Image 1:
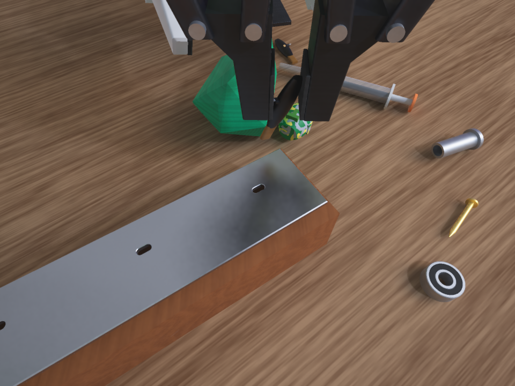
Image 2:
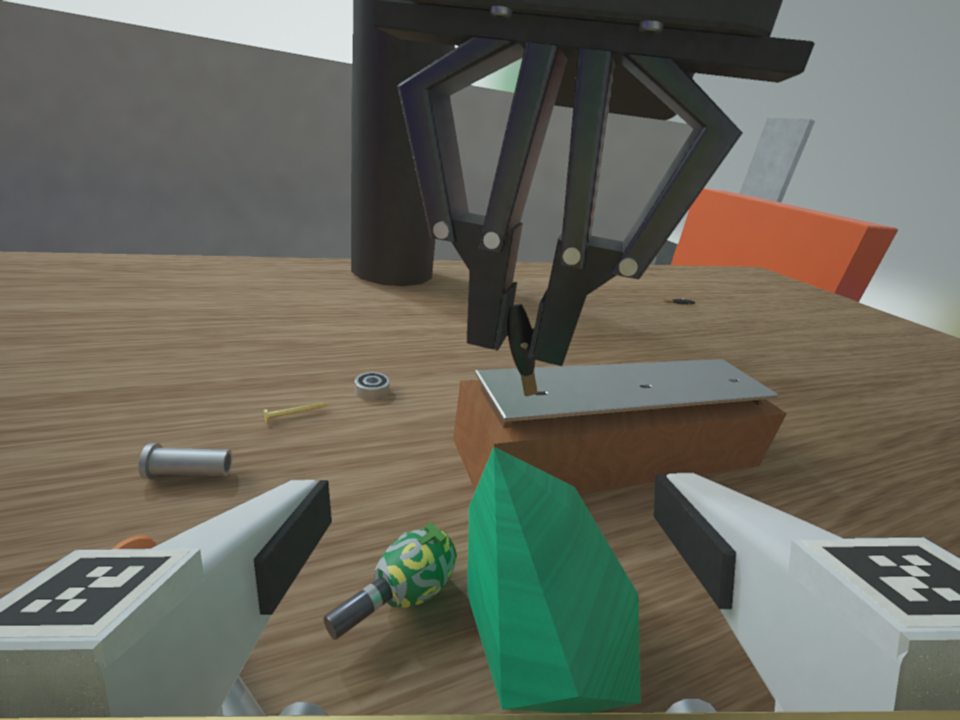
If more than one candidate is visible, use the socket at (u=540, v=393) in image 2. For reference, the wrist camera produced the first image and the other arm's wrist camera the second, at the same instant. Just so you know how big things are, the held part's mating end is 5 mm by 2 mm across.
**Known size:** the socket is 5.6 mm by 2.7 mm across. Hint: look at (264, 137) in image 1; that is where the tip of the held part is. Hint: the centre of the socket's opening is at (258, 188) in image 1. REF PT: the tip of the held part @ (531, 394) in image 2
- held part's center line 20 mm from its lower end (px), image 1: (284, 103)
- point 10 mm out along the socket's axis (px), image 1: (258, 173)
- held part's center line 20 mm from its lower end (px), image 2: (521, 339)
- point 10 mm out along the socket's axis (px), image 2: (545, 370)
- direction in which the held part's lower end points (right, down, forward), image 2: [0.20, 0.91, 0.35]
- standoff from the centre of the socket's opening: 9.7 mm
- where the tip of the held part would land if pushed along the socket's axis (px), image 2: (526, 417)
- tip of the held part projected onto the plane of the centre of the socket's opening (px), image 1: (264, 152)
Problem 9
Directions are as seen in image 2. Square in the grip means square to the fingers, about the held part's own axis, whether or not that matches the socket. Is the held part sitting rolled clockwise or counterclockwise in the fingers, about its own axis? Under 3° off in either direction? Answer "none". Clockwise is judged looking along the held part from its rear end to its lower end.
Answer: counterclockwise
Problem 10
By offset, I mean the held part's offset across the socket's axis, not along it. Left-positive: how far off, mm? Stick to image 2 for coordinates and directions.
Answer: 3.2 mm
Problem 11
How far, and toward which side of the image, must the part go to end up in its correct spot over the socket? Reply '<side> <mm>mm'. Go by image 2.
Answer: right 3.2mm
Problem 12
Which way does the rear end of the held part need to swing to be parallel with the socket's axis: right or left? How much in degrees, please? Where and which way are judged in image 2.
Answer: 19.8° right
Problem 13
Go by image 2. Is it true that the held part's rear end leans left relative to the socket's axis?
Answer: yes
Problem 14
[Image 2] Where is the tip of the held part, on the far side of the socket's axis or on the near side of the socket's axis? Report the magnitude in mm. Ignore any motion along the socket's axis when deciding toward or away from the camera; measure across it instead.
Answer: 19.0 mm to the near side
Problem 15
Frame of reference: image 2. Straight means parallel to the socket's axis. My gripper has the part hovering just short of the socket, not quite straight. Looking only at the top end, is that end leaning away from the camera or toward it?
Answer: Away from the camera.
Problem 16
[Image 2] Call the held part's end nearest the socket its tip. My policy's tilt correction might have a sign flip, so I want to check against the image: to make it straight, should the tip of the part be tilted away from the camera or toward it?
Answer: The tip should be tilted away from the camera.
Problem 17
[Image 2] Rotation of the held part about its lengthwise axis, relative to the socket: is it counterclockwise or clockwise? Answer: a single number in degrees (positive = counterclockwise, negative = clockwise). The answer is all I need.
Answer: -2.5
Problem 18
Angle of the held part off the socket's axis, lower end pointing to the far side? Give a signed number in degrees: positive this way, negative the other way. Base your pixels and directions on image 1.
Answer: +1.0
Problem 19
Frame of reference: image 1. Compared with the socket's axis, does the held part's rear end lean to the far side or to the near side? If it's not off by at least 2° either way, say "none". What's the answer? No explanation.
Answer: none
